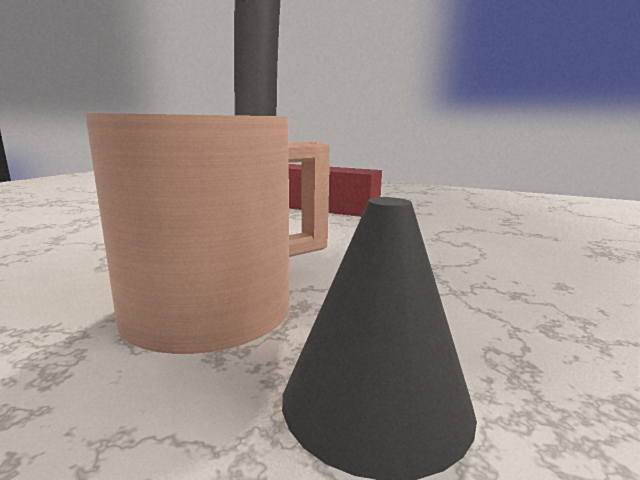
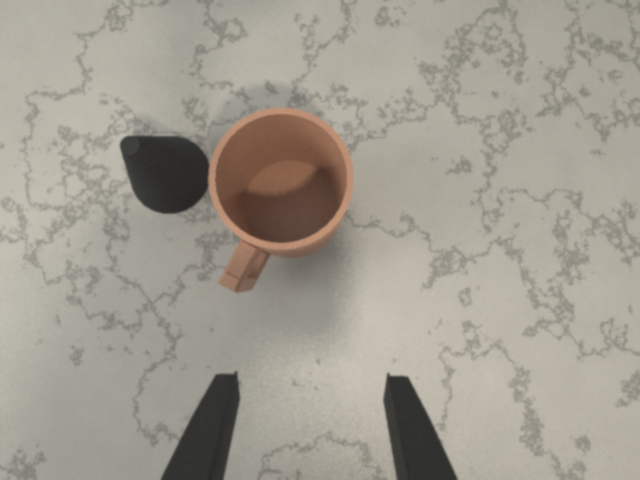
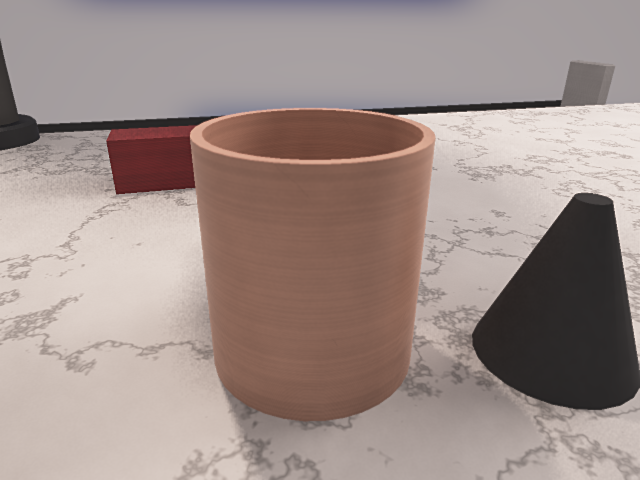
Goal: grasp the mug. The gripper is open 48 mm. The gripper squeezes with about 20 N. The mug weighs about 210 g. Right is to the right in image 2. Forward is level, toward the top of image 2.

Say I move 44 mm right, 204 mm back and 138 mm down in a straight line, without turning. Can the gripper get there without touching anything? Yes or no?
Yes
